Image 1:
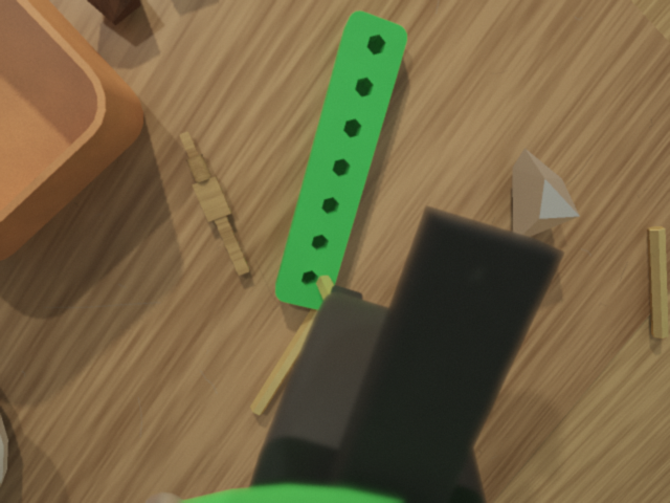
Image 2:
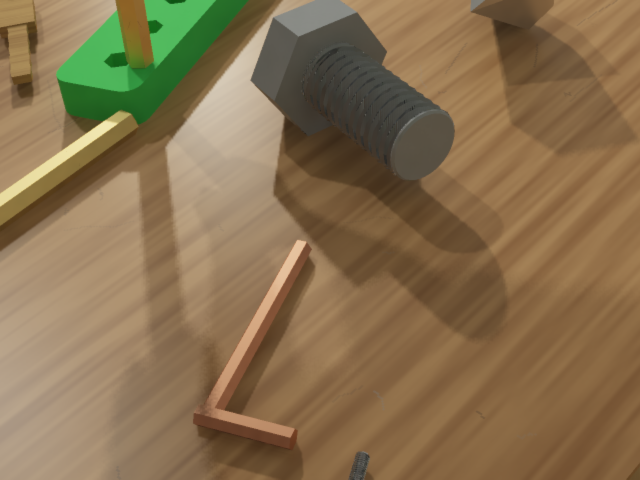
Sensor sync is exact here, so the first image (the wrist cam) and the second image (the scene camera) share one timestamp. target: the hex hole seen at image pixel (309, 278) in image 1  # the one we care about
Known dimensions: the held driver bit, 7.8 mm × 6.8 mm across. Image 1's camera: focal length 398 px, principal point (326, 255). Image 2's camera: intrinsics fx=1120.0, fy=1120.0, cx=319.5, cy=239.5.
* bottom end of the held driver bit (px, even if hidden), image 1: (324, 282)
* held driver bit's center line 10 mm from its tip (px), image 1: (327, 289)
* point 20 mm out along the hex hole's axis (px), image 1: (313, 291)
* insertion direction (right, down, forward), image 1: [-0.12, -0.21, 0.97]
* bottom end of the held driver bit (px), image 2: (140, 62)
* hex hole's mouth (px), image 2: (118, 59)
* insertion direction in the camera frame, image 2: [0.07, 0.74, 0.67]
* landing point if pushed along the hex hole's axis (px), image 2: (140, 63)
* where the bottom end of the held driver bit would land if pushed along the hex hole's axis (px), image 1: (324, 282)

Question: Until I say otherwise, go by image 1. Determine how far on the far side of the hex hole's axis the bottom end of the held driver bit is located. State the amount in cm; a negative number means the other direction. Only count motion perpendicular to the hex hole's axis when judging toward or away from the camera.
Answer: 0.4

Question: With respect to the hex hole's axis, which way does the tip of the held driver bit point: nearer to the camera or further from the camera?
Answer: nearer

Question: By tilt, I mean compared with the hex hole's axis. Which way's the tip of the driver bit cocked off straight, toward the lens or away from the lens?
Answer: Toward

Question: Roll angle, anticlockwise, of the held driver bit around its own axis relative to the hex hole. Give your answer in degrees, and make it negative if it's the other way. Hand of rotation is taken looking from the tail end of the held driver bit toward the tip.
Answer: -11

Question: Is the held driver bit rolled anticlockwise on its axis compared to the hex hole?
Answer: no

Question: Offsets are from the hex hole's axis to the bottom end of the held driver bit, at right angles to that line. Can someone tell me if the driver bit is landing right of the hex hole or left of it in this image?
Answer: It's landing right of it.

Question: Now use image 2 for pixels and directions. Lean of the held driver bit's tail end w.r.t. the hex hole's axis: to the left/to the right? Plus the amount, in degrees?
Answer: right, 1°
